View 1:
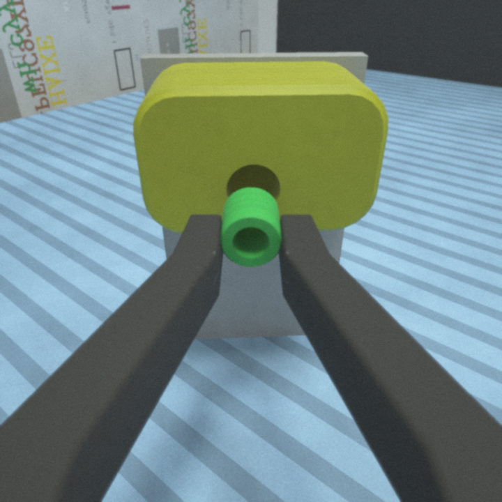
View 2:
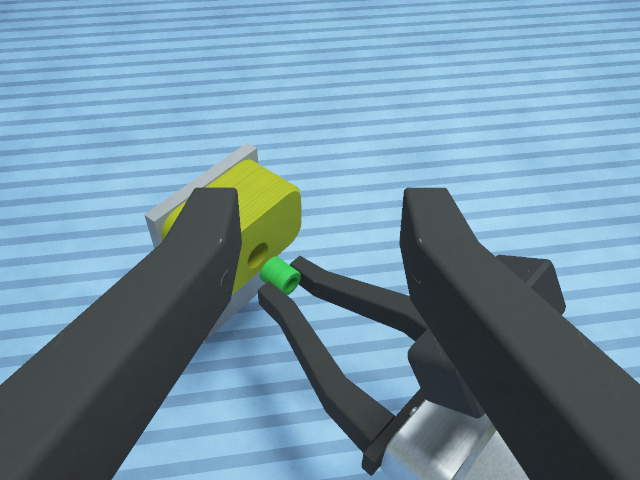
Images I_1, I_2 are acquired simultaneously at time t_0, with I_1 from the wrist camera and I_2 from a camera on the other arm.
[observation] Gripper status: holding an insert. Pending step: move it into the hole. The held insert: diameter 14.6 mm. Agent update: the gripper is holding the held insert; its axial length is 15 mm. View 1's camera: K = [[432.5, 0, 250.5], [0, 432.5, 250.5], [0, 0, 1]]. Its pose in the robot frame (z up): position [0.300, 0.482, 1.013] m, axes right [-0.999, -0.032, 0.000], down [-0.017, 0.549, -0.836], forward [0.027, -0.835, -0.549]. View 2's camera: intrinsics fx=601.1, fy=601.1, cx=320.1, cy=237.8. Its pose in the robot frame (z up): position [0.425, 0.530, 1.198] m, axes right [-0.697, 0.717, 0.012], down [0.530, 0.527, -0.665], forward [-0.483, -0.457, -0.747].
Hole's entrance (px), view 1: (253, 190)
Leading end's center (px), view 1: (250, 212)
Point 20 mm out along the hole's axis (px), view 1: (258, 225)
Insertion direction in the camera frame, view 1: [-0.05, -0.55, 0.83]
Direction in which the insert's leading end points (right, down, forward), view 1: [0.00, -0.55, 0.83]
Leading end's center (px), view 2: (270, 268)
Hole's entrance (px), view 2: (257, 255)
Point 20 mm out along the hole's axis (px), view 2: (287, 275)
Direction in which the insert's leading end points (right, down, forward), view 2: [-0.74, -0.51, 0.44]
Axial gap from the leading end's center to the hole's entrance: 9.4 mm
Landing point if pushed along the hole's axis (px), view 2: (256, 259)
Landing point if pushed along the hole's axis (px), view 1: (249, 196)

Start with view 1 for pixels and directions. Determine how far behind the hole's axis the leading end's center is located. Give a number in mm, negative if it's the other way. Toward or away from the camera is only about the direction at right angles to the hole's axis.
1.9

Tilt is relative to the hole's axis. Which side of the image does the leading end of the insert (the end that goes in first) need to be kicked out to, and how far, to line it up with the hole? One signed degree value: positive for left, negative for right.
3°

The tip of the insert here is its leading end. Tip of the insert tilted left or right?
Right
